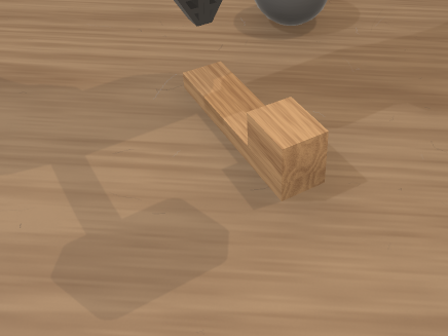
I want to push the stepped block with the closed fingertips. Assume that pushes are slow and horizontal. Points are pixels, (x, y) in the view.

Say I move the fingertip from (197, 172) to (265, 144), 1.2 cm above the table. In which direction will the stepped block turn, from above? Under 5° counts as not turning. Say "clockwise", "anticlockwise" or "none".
anticlockwise
